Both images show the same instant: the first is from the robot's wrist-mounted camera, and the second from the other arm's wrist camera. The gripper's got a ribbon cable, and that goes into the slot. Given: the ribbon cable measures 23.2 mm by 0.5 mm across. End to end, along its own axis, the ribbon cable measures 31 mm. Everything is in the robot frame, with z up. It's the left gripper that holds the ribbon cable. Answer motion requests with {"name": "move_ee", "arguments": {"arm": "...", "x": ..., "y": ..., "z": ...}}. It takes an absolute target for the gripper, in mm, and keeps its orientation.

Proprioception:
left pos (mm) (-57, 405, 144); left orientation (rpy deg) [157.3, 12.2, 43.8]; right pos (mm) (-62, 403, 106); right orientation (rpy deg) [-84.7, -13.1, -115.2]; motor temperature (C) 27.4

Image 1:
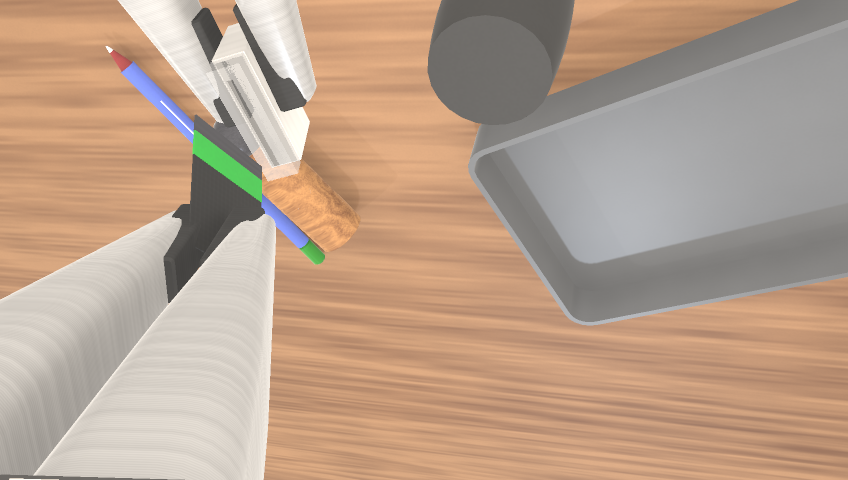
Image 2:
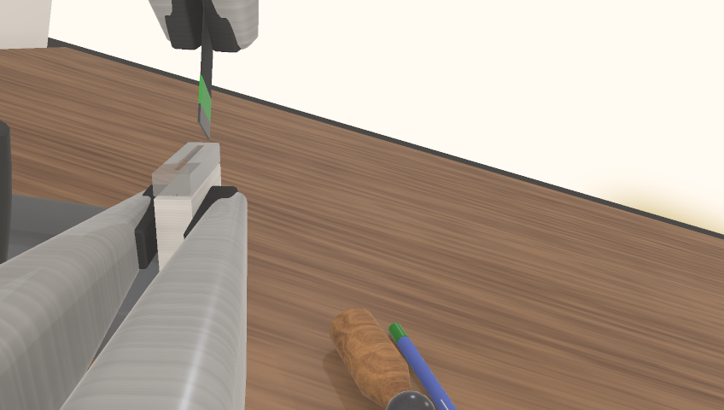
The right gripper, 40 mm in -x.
{"name": "move_ee", "arguments": {"arm": "right", "x": -102, "y": 403, "z": 106}}

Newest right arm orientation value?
[-84.7, -13.1, -115.2]
